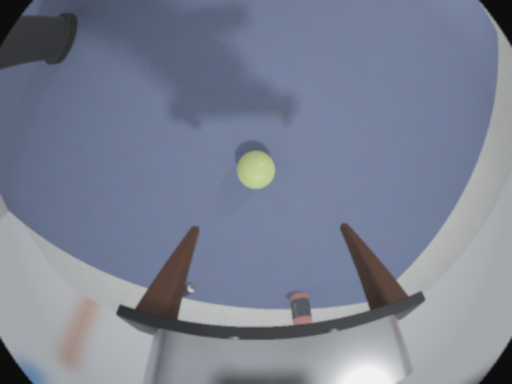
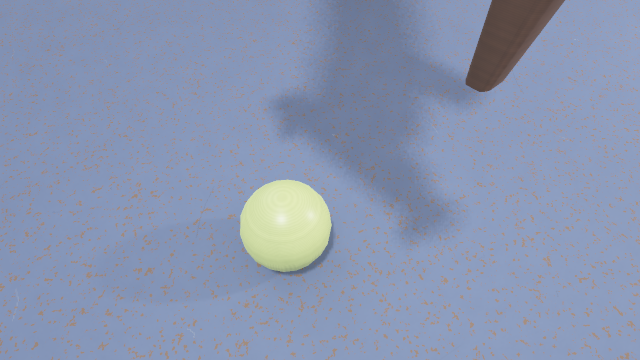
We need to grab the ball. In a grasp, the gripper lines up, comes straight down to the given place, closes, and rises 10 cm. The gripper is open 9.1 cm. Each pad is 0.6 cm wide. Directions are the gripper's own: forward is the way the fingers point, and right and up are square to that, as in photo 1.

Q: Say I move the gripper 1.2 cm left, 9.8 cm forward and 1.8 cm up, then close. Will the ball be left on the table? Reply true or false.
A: true

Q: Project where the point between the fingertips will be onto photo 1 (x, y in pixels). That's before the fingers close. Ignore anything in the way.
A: (253, 148)

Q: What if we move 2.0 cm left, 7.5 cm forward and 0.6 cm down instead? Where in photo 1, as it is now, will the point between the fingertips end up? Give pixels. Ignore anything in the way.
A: (244, 180)

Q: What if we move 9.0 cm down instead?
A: (267, 294)
